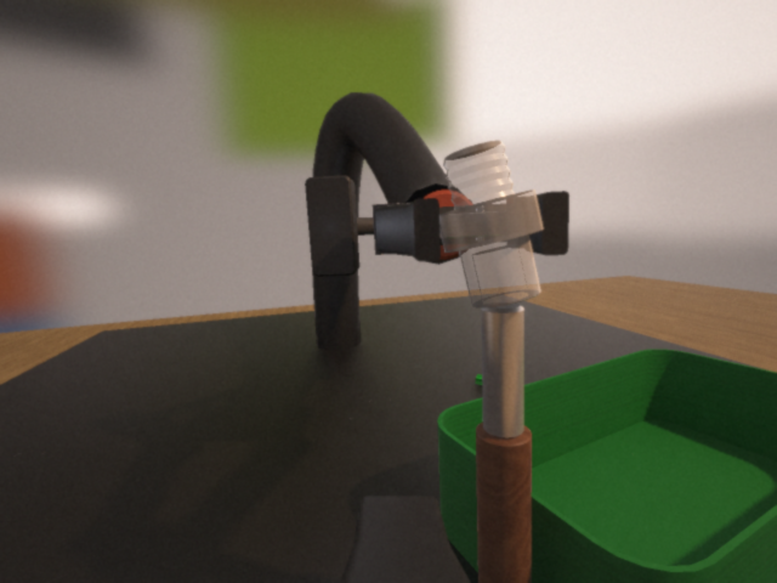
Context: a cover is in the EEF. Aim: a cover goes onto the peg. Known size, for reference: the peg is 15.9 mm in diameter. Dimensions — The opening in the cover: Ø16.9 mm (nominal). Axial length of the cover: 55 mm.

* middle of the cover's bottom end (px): (505, 298)
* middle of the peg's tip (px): (502, 305)
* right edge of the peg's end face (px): (520, 305)
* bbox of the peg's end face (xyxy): [484, 302, 520, 308]
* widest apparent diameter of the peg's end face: 35 px
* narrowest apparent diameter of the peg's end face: 7 px
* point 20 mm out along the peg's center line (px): (502, 253)
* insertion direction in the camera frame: [0.05, 0.99, 0.15]
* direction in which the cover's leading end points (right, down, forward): [0.25, 0.96, 0.11]
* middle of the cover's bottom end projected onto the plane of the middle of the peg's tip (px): (505, 307)

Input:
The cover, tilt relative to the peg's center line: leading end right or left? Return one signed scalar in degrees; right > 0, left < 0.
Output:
12

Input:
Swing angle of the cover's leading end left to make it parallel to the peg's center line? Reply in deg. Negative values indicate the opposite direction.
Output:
12

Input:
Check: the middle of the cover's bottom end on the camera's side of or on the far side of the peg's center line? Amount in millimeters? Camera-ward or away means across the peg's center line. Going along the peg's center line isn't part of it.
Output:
Hard to tell from this view: probably between 6 mm to the camera's side and 4 mm to the far side. A closer look or another angle would help.
